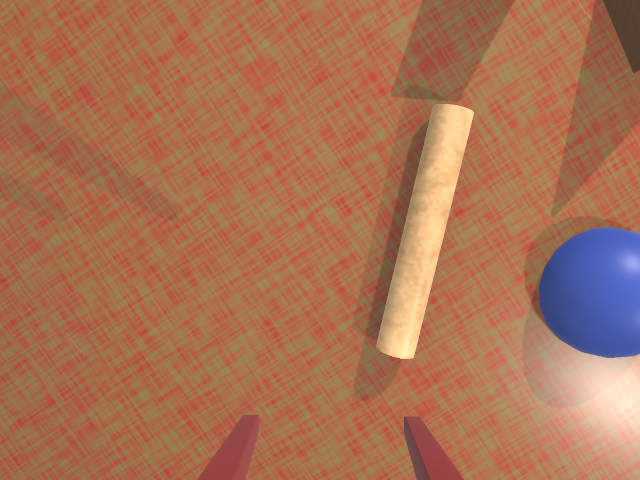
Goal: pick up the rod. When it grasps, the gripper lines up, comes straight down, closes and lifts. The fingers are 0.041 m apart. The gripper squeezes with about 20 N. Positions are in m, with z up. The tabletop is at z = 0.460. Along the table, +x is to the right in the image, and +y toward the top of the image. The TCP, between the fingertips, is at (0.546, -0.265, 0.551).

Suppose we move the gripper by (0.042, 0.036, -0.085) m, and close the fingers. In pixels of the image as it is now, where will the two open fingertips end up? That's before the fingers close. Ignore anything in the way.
(377, 256) and (467, 256)

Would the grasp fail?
No.

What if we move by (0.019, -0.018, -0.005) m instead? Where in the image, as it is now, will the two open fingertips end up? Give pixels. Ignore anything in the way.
(325, 473) and (464, 475)
